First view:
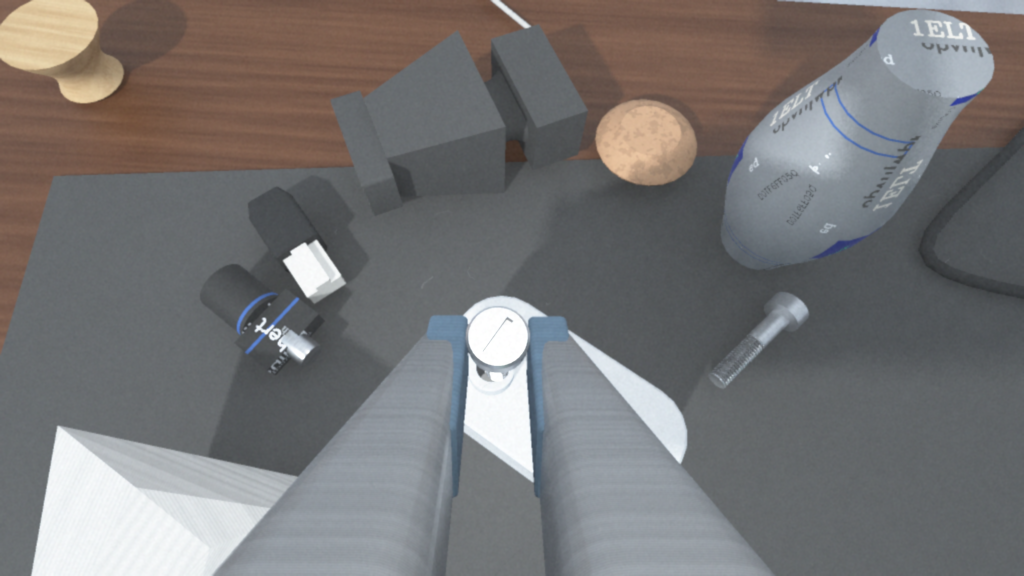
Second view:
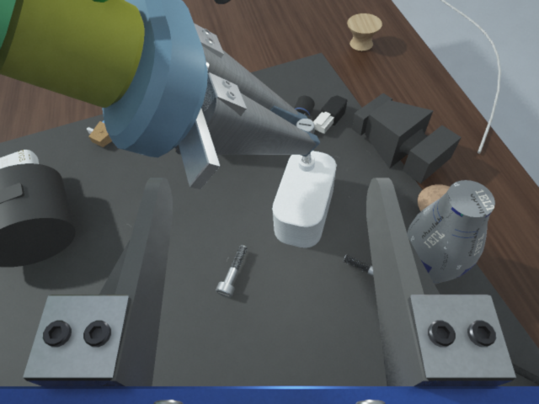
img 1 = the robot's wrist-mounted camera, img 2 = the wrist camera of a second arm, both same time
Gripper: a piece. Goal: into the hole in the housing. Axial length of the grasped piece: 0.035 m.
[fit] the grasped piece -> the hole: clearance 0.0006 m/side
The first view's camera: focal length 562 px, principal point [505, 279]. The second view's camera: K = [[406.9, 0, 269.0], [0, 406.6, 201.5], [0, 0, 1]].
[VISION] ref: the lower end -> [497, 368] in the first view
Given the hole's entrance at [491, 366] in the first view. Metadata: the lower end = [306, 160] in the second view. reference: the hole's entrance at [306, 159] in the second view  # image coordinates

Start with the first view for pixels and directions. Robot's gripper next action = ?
Swing the piece's top 4° up in the image, pivoting on its lower end. Move the piece 1.5 mm left and 0.7 mm up in the image. Then push it straight in.
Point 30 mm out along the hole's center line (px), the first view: [489, 330]
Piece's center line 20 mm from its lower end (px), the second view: [305, 141]
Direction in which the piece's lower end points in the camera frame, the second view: [0.11, 0.54, 0.84]
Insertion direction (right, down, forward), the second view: [0.05, 0.56, 0.83]
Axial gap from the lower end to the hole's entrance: 1.2 mm
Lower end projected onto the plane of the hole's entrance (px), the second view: [306, 161]
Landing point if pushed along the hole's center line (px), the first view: [497, 369]
